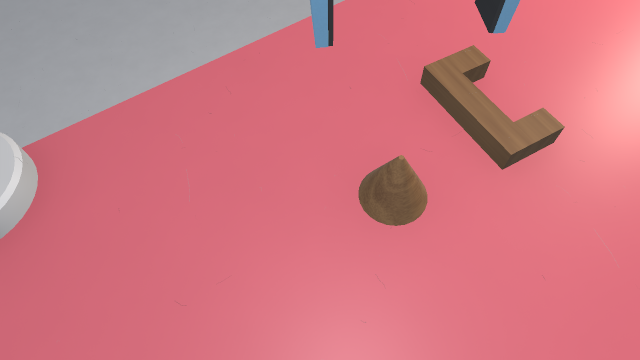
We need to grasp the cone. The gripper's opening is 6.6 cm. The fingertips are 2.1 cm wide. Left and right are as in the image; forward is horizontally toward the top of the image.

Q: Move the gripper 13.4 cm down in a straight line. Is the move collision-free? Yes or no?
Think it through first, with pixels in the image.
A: Path of the gripper's tip: [406, 24] to [378, 186]
Height above the table: 11.6 cm to -1.8 cm
After 11.6 cm, a finger hits the table at [330, 190].
Answer: No
